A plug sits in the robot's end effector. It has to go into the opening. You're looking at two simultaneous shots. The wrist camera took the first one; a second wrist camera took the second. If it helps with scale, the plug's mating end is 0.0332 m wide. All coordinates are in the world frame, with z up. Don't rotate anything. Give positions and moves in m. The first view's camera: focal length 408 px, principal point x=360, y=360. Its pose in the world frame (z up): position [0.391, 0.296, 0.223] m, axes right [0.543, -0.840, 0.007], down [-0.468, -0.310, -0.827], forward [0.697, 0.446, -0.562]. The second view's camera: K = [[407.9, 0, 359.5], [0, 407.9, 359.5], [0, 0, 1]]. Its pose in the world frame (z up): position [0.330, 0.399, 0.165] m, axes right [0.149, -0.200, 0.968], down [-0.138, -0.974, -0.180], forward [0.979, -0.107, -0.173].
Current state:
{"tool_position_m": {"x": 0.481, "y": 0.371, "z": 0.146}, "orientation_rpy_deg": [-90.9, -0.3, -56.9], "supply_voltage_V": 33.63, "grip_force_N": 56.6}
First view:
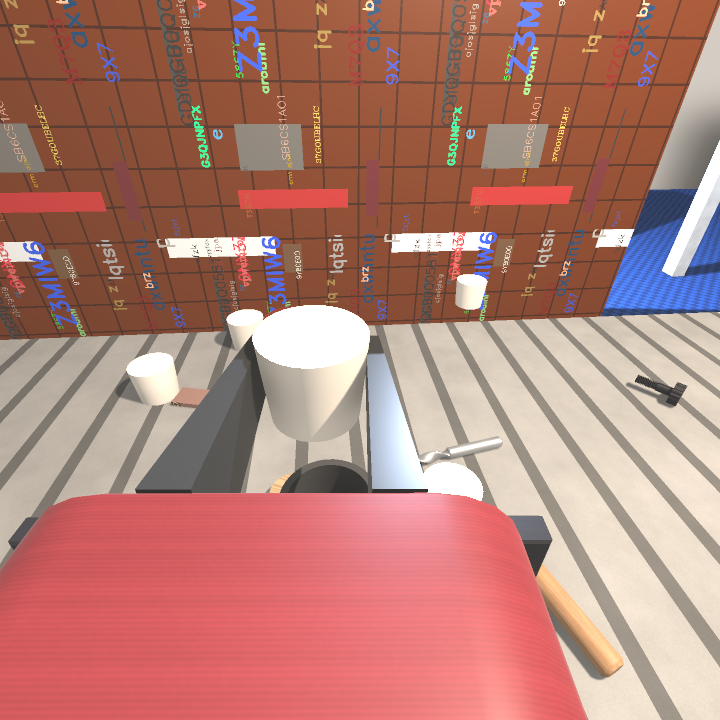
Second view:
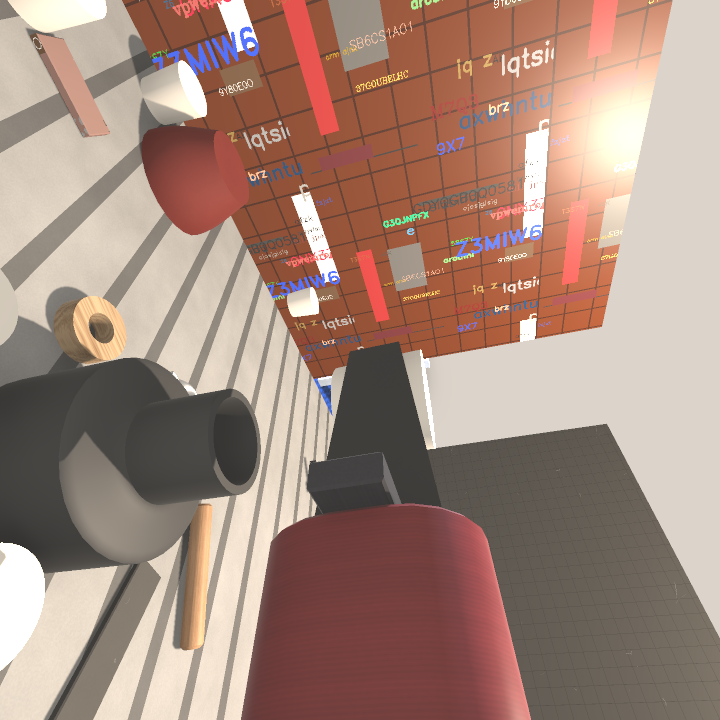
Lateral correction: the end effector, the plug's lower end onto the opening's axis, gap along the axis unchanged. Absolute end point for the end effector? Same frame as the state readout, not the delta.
{"x": 0.479, "y": 0.366, "z": 0.146}
